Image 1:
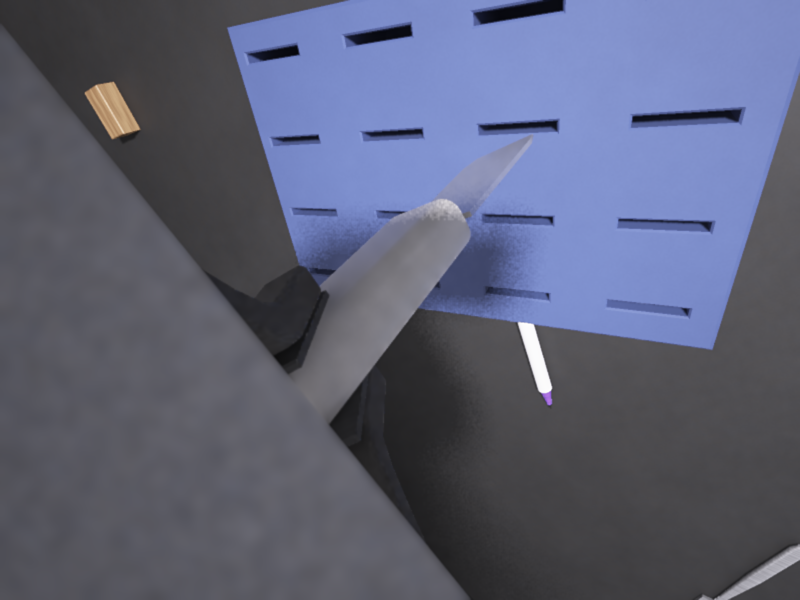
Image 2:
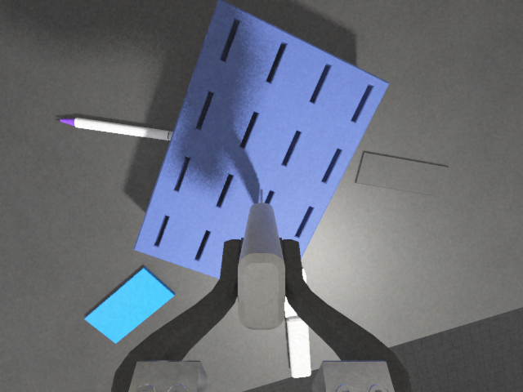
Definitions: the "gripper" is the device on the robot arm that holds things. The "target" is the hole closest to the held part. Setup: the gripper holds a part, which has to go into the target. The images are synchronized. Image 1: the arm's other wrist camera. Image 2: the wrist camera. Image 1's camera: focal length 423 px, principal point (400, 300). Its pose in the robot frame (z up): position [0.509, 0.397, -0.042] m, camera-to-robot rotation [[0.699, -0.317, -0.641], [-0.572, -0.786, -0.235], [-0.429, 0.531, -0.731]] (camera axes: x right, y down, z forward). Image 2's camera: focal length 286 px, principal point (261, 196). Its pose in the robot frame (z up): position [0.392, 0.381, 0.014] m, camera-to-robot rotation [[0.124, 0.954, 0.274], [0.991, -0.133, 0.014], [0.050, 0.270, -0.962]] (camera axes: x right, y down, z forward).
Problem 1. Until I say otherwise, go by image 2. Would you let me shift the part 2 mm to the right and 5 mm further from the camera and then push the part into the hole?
Not yet. Tilt the part's tail end 7° further from the camera, pivoting on its tip. Twist it 23° clockwise, as seen from its tail end. Then make that move, and push it straight in.
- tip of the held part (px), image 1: (504, 147)
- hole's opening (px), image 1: (515, 128)
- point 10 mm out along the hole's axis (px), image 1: (508, 136)
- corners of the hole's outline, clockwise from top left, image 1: (477, 125), (557, 120), (556, 132), (477, 136)
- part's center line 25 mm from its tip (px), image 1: (476, 177)
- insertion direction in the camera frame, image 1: [0.43, -0.53, 0.73]
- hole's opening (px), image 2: (265, 206)
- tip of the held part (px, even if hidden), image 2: (261, 204)
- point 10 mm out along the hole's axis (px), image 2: (266, 211)
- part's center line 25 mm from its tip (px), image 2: (261, 211)
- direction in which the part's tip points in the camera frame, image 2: [0.00, -0.16, 0.99]
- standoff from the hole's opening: 6 mm
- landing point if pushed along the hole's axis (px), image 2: (261, 201)
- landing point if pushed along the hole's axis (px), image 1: (508, 143)
